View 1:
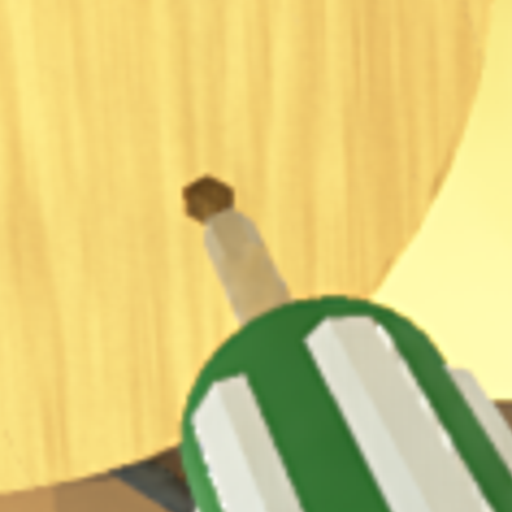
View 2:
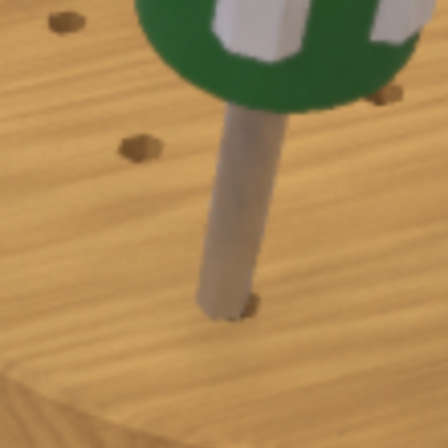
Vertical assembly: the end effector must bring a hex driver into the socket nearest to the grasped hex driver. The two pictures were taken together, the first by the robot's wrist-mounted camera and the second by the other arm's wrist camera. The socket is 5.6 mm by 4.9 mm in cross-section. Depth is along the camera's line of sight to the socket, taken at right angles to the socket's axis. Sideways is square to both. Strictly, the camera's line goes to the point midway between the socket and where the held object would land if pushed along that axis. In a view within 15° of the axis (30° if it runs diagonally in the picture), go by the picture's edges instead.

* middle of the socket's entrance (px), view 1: [208, 201]
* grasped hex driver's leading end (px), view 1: [227, 231]
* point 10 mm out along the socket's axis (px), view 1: [193, 240]
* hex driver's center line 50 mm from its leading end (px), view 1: [340, 466]
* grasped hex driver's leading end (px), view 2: [221, 301]
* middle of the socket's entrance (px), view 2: [234, 303]
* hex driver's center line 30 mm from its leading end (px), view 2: [258, 106]
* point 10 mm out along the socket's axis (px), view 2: [234, 223]
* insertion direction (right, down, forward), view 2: [0.05, 0.79, 0.62]
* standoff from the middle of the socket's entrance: 2.5 mm
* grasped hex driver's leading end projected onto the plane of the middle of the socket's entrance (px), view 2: [221, 321]
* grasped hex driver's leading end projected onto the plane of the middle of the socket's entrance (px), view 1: [231, 221]
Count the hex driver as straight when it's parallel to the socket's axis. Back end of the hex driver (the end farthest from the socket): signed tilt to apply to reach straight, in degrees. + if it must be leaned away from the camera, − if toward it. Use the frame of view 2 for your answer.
16°
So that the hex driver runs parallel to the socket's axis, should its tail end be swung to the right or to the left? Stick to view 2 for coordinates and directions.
left
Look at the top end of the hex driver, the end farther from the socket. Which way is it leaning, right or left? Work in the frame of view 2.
Right
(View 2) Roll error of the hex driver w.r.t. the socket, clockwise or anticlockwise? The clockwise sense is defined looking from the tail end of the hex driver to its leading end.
clockwise
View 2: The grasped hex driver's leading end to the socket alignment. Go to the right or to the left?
right
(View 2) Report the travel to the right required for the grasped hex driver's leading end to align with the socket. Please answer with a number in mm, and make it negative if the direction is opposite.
1.2
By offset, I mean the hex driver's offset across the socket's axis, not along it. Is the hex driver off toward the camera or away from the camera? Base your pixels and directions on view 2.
toward the camera
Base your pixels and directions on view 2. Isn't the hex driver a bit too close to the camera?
Yes
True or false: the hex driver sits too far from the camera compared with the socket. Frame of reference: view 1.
True
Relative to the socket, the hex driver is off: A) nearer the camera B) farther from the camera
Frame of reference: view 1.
B
